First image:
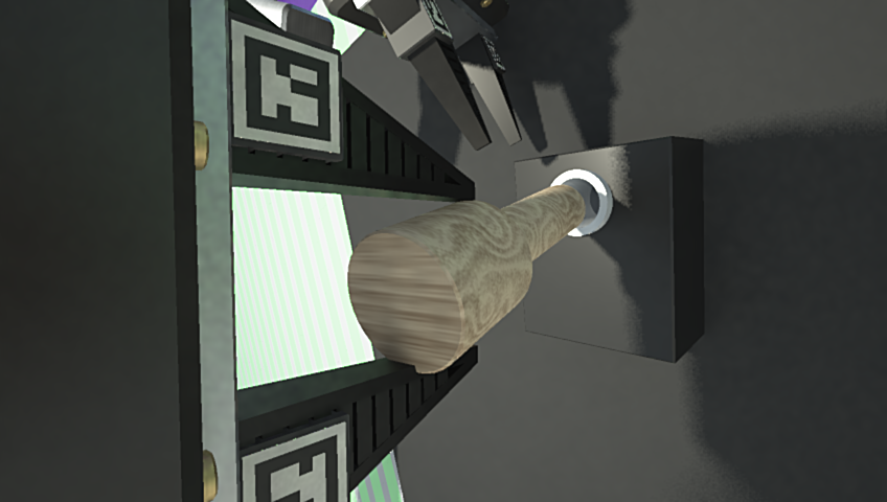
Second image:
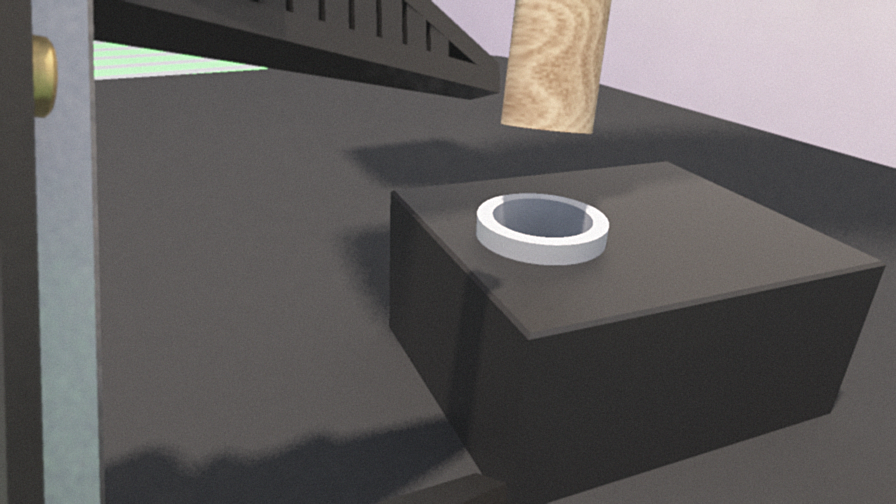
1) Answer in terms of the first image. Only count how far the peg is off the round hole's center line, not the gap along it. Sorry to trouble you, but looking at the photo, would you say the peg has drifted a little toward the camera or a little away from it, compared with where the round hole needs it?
toward

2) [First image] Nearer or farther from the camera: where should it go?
farther

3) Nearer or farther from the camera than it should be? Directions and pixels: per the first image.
nearer

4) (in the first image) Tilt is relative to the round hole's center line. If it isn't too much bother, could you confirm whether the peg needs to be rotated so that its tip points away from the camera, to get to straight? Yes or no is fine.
No

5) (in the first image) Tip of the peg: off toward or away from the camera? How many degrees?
Away, 9°

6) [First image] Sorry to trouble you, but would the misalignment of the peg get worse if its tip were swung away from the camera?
Yes

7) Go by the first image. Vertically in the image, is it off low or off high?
Low

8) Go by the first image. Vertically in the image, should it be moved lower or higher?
Higher

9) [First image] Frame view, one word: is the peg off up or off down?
down

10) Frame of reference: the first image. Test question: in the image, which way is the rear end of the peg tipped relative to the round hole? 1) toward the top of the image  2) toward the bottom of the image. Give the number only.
2

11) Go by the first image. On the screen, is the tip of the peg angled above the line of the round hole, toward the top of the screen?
Yes
